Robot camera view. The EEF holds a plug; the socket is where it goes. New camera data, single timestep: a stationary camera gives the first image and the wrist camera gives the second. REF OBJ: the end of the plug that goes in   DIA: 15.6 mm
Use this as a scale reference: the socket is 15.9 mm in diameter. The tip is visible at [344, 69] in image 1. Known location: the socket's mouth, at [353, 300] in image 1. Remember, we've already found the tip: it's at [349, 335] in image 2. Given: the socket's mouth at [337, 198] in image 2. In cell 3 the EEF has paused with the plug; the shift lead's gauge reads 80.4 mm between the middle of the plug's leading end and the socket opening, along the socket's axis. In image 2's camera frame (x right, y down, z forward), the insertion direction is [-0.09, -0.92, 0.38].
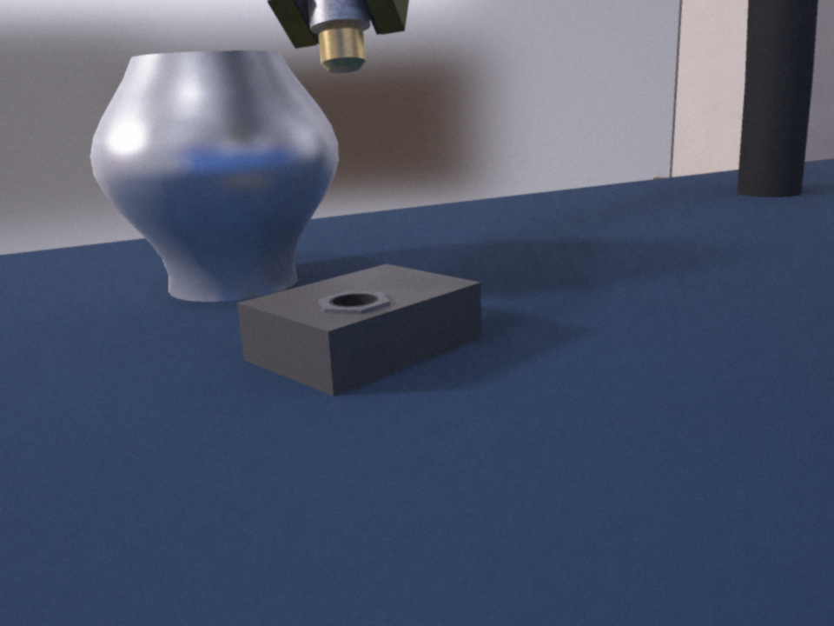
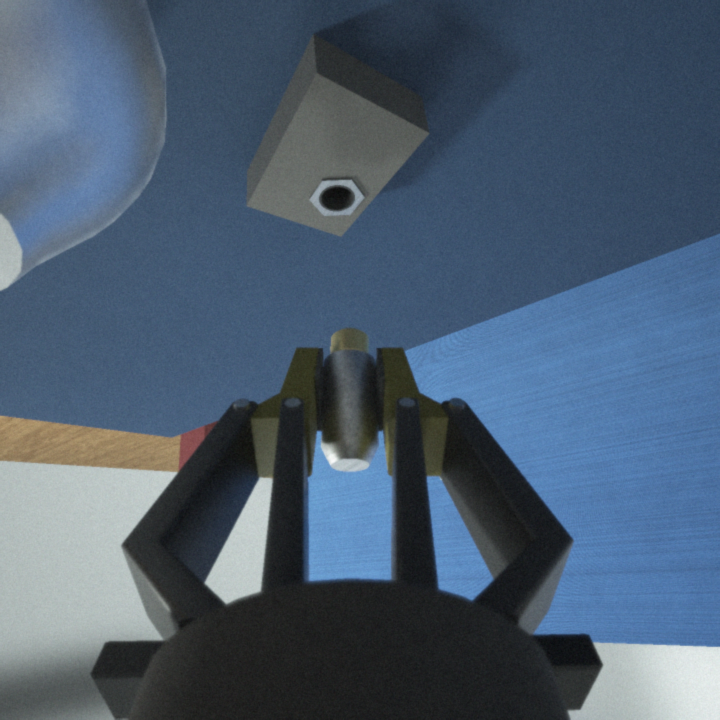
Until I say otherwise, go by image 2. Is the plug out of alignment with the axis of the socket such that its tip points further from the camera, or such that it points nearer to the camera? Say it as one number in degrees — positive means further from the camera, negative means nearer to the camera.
10
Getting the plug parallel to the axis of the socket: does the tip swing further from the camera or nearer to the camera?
nearer
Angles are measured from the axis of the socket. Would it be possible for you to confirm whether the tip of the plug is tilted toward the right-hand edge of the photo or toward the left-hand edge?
It is tilted toward the right-hand edge.
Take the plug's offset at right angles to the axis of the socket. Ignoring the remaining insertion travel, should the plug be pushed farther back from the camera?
Yes.
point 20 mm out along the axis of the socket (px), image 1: [349, 246]
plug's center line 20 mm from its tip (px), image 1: [338, 9]
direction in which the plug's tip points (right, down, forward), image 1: [0.08, 0.99, 0.12]
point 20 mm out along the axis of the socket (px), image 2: [340, 230]
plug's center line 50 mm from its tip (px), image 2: [350, 450]
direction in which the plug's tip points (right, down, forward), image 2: [-0.01, -0.84, 0.53]
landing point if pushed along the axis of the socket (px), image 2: [335, 186]
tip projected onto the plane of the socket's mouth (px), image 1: [359, 293]
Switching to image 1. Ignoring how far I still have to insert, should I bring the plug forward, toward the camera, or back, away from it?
I should bring it forward.
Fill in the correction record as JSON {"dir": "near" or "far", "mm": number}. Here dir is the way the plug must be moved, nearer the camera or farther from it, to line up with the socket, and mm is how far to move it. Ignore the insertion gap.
{"dir": "near", "mm": 8.0}
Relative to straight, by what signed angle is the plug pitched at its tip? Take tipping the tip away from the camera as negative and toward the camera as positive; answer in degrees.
+11°
